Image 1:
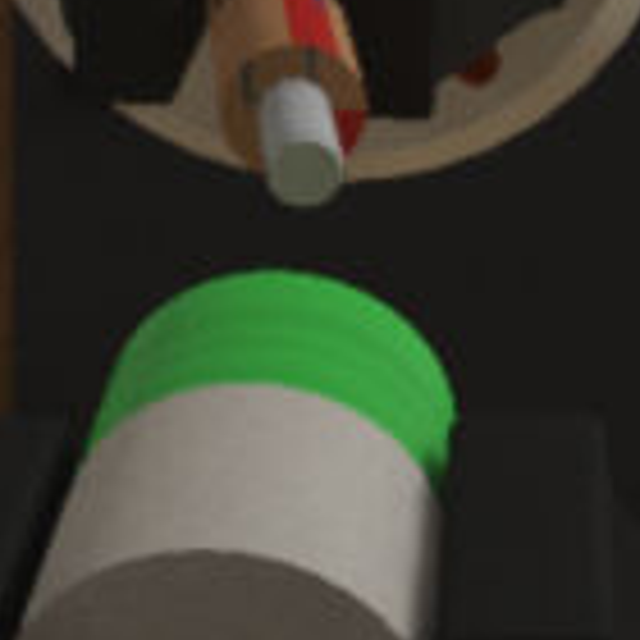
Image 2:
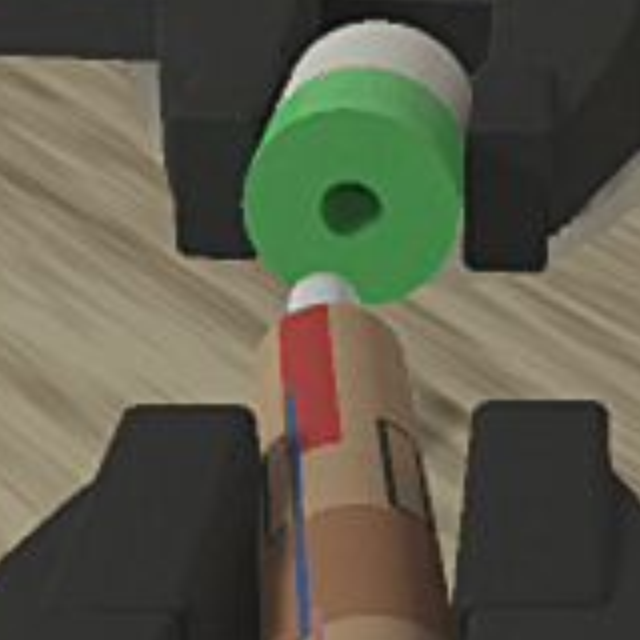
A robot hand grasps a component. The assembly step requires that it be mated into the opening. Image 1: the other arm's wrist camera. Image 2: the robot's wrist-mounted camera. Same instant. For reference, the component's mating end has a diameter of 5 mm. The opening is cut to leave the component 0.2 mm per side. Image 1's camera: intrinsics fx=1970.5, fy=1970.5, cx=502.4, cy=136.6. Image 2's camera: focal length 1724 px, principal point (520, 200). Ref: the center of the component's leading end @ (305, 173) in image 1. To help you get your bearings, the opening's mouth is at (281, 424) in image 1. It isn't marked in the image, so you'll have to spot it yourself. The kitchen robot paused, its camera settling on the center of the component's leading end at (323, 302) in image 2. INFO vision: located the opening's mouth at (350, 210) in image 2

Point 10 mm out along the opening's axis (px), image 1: (300, 331)
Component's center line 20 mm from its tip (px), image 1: (283, 59)
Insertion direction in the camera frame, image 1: [-0.01, 0.41, -0.91]
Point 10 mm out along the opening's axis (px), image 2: (335, 259)
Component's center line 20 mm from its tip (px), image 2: (338, 447)
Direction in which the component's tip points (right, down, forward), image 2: [-0.15, -0.40, 0.90]
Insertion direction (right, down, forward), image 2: [0.03, -0.40, 0.92]
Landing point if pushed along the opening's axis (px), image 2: (362, 173)
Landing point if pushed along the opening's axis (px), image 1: (259, 369)
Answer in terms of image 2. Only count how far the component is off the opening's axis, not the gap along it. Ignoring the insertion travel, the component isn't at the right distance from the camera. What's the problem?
It's too close to the camera.
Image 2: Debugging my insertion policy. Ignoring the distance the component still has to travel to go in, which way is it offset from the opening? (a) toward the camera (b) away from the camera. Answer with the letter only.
a
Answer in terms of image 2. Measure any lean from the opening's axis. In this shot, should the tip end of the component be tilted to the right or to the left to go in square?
It should be tilted to the right.
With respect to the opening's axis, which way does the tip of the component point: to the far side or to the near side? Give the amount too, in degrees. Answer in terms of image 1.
3° to the near side
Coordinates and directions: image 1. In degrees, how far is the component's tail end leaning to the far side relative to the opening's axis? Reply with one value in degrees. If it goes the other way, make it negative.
3
